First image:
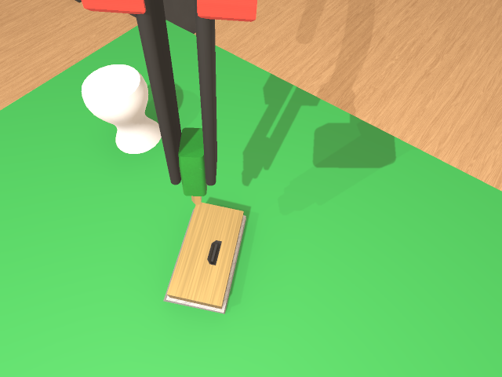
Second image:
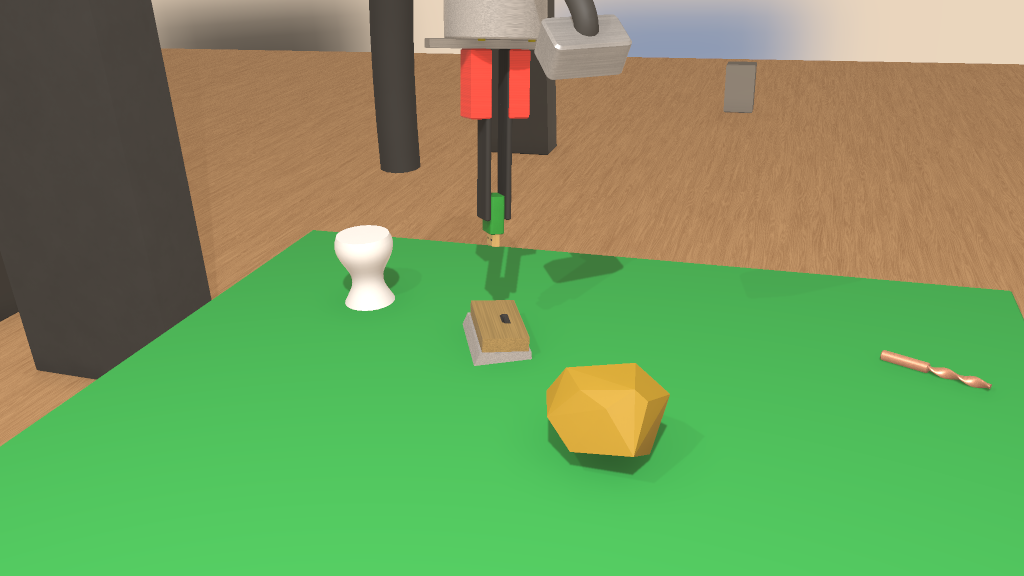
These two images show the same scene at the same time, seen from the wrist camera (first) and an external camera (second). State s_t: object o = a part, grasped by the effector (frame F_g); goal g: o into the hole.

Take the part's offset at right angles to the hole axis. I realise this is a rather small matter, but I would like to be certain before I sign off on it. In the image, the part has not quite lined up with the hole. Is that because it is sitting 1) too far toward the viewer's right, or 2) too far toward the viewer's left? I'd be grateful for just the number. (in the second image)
2
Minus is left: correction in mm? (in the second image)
11.6 mm
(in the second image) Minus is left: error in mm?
-11.6 mm
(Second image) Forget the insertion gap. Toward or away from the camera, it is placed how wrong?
Too far away from the camera
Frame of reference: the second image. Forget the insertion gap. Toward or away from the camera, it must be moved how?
Toward the camera
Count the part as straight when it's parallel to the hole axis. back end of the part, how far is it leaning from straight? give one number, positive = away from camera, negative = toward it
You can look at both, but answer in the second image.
+7.1°
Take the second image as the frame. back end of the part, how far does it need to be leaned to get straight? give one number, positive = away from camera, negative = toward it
-7.1°
